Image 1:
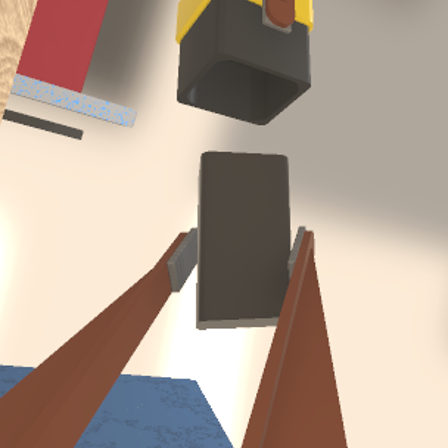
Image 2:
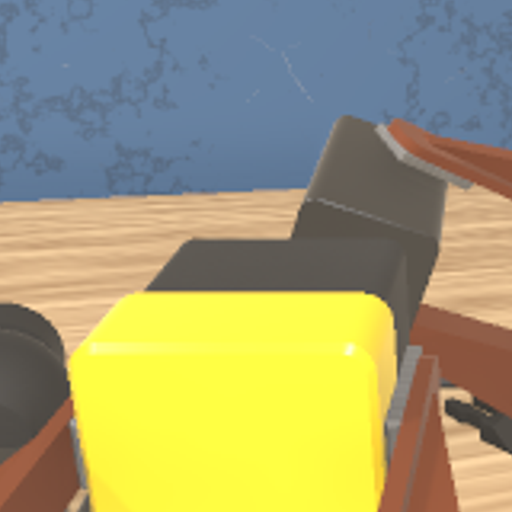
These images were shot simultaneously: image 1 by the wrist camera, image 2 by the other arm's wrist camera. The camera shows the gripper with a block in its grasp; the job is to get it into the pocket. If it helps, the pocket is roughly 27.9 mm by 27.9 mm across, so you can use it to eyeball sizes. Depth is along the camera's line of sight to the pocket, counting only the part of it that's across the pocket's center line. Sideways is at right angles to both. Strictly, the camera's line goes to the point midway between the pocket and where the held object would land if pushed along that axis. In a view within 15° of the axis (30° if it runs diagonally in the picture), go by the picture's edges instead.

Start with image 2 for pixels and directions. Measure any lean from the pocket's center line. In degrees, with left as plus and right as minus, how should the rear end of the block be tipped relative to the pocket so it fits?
-3.8°

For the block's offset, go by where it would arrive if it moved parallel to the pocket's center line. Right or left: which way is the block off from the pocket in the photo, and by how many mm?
Right, 3.4 mm

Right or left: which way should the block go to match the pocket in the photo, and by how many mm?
Left, 3.4 mm

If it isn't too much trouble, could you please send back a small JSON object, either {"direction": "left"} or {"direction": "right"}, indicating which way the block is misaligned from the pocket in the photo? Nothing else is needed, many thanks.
{"direction": "right"}
